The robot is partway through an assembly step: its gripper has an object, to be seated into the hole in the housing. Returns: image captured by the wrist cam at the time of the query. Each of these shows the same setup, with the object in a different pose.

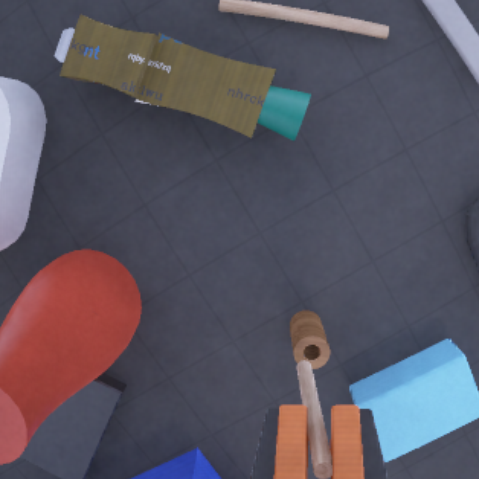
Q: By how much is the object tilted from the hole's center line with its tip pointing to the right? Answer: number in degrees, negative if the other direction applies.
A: 0

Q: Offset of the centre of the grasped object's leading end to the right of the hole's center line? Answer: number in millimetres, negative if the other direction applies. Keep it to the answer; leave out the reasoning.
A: -3

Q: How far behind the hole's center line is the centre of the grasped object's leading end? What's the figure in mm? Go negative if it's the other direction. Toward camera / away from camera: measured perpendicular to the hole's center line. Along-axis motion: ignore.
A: 3

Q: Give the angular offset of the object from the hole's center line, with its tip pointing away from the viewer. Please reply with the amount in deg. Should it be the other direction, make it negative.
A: 0

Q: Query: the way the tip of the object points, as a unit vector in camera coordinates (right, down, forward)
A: [-0.12, -0.26, 0.96]

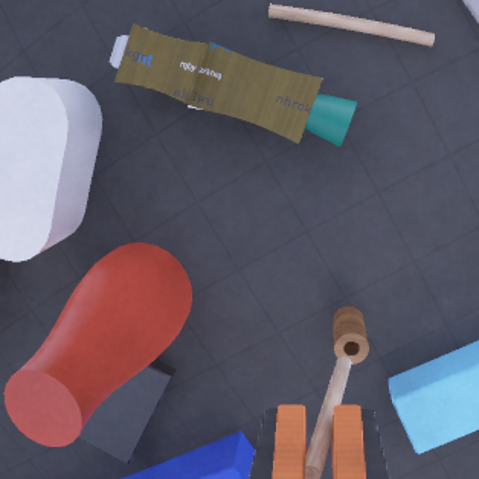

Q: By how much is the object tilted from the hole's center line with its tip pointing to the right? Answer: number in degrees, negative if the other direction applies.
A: 10

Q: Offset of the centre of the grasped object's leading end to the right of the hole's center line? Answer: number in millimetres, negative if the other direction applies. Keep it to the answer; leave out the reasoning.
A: -3

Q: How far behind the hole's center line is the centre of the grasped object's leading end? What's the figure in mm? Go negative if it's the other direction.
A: -1

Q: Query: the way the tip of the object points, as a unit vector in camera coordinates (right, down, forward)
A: [0.16, -0.31, 0.94]

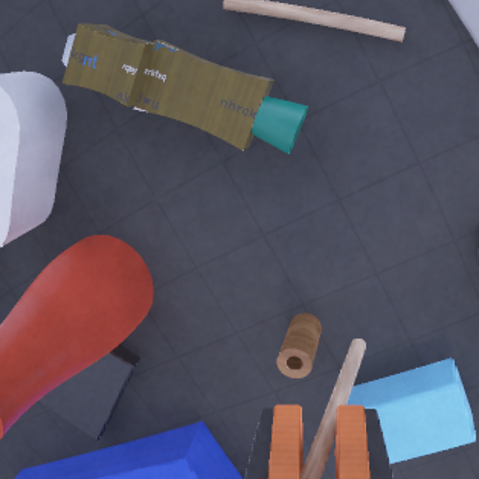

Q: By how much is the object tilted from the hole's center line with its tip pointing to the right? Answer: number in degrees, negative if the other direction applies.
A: 7

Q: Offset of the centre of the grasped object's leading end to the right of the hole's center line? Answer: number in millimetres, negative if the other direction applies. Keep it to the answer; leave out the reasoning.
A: 16

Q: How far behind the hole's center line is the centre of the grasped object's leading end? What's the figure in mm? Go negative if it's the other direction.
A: -12

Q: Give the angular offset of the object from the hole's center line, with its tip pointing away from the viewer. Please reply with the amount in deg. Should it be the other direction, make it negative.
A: -7

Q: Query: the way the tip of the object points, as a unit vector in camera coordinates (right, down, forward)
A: [0.25, -0.48, 0.84]

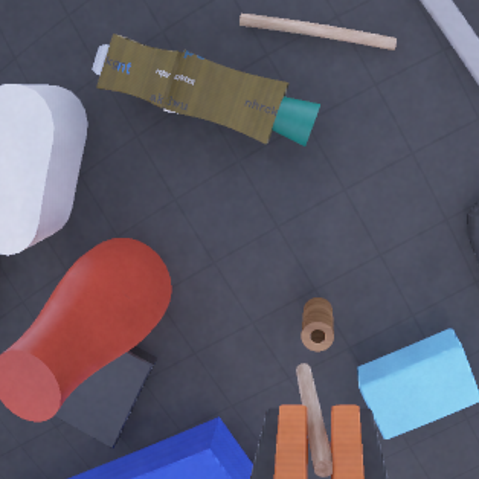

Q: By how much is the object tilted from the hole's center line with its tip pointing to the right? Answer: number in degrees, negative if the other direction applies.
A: -6

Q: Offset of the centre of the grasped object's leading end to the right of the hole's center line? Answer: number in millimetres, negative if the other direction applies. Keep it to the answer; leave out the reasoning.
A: -4

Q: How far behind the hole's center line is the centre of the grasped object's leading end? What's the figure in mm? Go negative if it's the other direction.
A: 1

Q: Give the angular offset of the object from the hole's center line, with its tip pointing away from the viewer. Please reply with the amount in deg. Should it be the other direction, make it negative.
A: 5

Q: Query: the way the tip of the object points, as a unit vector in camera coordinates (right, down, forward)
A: [-0.12, -0.24, 0.96]
